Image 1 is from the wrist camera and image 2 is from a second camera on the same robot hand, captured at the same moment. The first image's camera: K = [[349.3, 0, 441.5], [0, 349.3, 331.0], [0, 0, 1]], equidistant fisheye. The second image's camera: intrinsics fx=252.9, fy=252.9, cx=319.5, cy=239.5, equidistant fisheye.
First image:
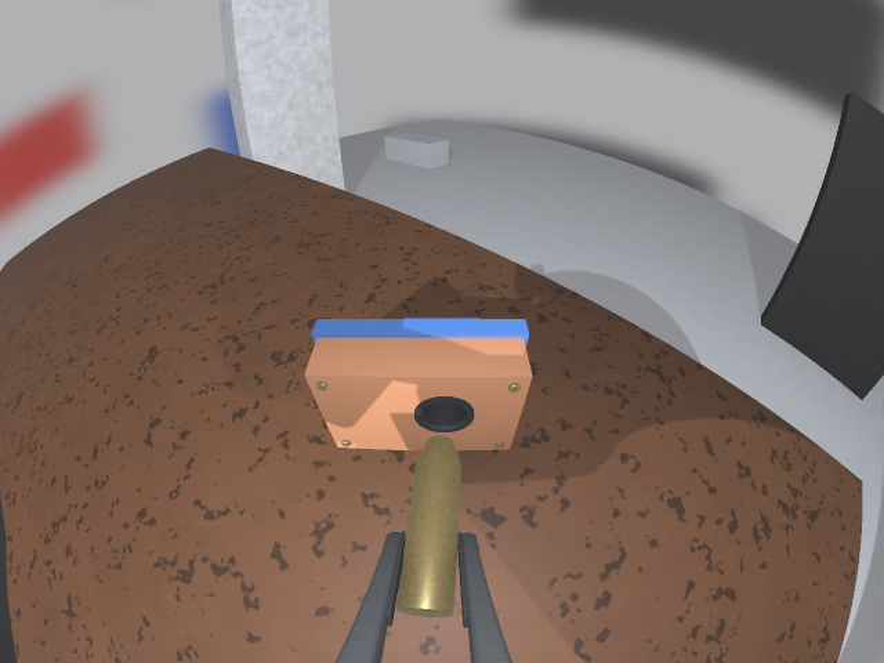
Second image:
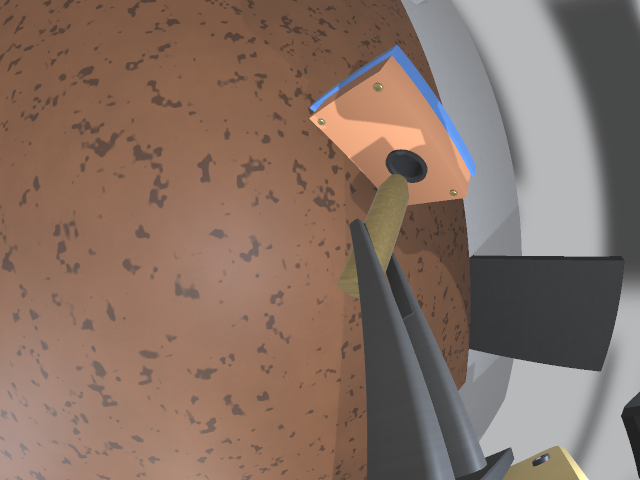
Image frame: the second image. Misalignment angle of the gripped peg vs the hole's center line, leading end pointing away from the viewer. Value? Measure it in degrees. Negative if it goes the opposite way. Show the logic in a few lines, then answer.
If it were straight, the gripped peg would be seen about 52° from end-on
It's seen about 43° from end-on
Its back end leans 52 - 43 = 9° toward the viewer, so its leading end points away from the viewer
Answer: 9
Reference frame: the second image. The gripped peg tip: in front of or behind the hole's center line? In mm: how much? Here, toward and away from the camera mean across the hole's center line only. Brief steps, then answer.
The second image: leading end at x=397, y=182, hole at x=405, y=167
The first image: leading end at x=440, y=444, hole at x=444, y=417
Let g be the gap along the axis, d the offset away from the second image's camera, and s the offset to the right in the second image
s ≈ -1.2 mm
In the second image it looks 8.2 mm out along the axis: 0.74 g + 0.67 d = 8.2
In the first image it looks -1.4 mm across the axis (right is positive): 0.65 d + 0.76 s = -1.4
Solving: g = 11.8 mm, d = -0.8 mm
Answer: in front, 0.8 mm
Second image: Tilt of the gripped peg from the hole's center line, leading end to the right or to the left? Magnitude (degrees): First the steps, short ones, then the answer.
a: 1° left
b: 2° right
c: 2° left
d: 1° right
Leading end at x=397, y=182
50 mm back along its center line: x=365, y=267
If it were straight, that would be at x=358, y=271
The difference has a component of 5.0 px to the right
At about 2.5 px/mm, that's 5.0 / 2.5 = 2.0 mm
Its back end leans asin(2.0 / 50) = 2° that way, so its leading end points to the left
Answer: c
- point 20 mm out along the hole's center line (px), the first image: x=444, y=464
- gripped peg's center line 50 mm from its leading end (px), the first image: x=427, y=579
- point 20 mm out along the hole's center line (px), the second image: x=394, y=196
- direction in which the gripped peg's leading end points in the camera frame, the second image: [0.41, -0.78, 0.46]
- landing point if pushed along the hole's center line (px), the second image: x=404, y=166
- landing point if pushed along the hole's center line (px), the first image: x=440, y=417
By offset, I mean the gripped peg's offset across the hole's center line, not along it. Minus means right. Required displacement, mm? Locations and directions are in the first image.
-1.4 mm
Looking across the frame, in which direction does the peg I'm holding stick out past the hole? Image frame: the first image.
To the left.
